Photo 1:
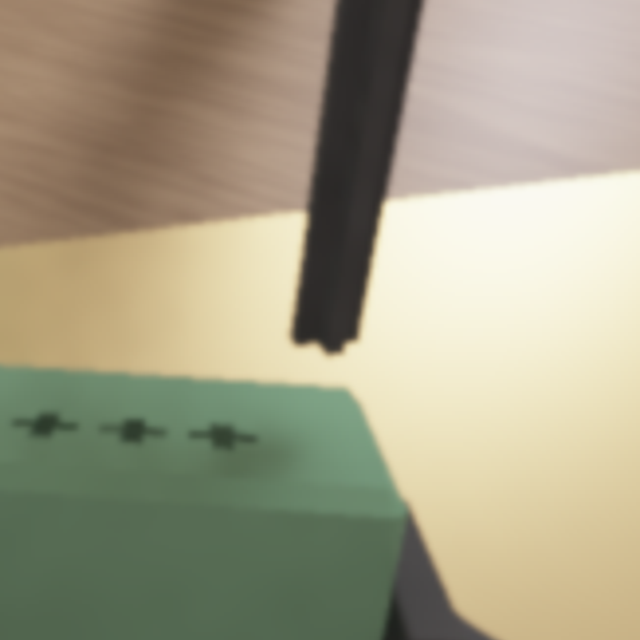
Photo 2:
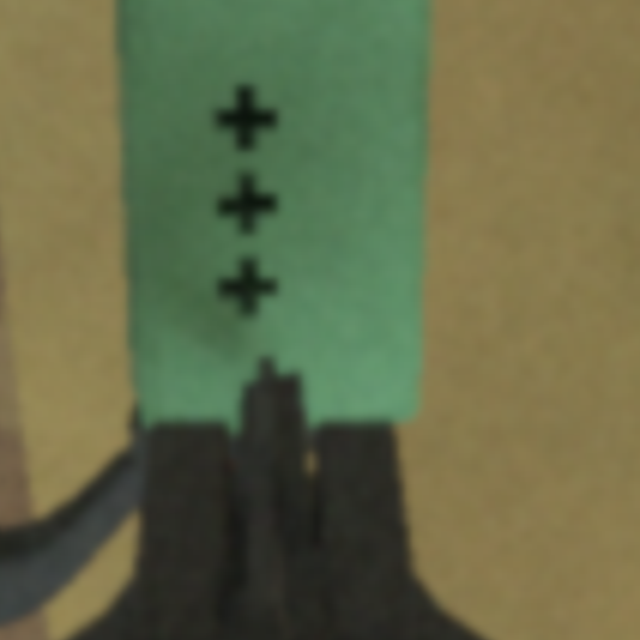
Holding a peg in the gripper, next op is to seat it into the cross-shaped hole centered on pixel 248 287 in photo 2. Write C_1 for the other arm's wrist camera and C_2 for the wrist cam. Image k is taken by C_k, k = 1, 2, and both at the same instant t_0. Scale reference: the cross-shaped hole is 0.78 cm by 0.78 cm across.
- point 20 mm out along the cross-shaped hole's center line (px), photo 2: (275, 316)
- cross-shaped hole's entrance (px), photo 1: (222, 436)
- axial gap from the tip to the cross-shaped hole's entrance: 11 mm
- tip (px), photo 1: (323, 341)

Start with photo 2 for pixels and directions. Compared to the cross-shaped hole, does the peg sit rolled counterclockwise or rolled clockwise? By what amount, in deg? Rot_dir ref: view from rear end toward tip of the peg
counterclockwise, 14 degrees

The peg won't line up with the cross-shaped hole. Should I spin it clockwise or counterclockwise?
Spin it 14° clockwise.
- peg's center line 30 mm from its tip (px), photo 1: (375, 26)
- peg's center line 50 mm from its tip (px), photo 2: (273, 515)
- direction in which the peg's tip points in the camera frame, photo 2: [-0.01, -0.33, 0.94]

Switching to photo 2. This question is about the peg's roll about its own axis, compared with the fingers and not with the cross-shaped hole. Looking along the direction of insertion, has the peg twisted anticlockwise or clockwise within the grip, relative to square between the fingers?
anticlockwise

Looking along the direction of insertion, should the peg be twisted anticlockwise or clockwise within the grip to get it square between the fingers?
clockwise
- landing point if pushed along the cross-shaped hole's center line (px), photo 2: (257, 365)

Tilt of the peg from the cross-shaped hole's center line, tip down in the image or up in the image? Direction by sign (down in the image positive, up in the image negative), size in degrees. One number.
0
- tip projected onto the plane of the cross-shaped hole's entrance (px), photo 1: (309, 438)
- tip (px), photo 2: (272, 385)
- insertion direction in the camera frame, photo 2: [-0.18, -0.33, 0.93]
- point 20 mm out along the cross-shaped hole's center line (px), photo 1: (239, 255)

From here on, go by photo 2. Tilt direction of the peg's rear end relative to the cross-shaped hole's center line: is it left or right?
left

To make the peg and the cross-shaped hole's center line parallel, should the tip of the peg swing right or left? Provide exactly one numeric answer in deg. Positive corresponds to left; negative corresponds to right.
+10

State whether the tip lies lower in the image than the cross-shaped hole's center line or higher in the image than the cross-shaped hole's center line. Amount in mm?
lower, 10 mm
